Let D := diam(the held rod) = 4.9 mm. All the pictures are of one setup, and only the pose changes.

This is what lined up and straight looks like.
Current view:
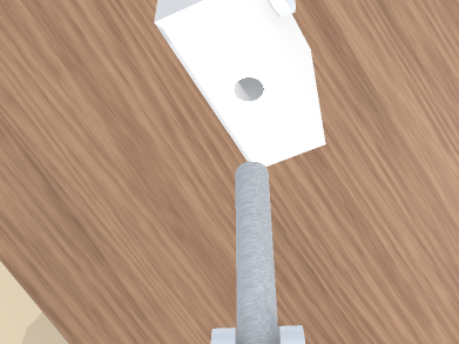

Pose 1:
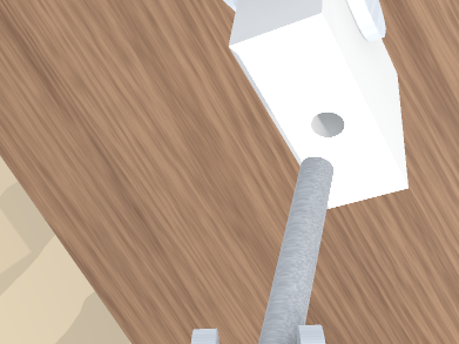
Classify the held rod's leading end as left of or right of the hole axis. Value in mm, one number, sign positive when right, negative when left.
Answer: -1.4
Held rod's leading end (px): (317, 168)

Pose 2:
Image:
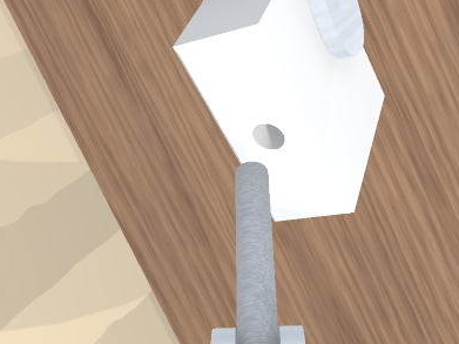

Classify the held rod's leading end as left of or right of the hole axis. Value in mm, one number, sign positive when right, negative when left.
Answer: -0.1
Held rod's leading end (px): (251, 173)

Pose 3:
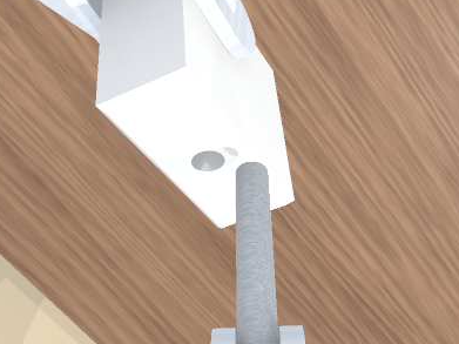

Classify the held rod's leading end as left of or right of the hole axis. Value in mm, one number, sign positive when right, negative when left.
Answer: +6.4
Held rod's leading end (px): (251, 173)

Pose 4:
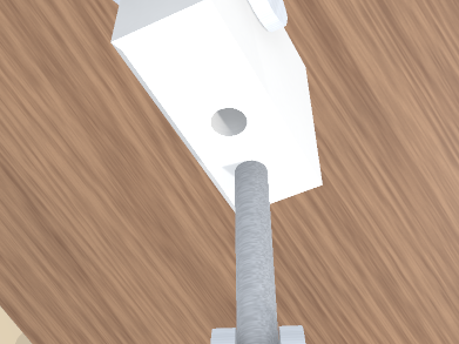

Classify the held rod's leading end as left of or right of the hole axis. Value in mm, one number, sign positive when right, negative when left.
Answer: +3.1
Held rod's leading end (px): (251, 172)

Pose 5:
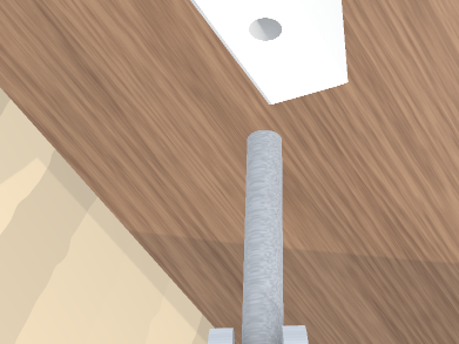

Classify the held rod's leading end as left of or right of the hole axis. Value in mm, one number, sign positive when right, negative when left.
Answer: +0.1
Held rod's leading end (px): (264, 140)

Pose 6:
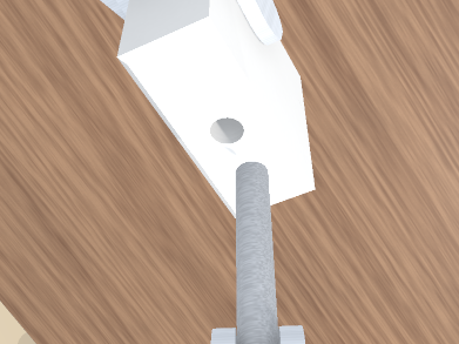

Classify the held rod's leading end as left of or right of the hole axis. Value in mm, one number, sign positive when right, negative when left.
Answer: +3.6
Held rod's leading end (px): (251, 173)

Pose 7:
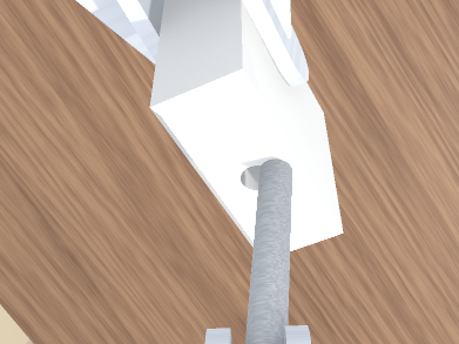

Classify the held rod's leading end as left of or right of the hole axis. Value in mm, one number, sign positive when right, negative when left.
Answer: +2.8
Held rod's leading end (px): (276, 171)
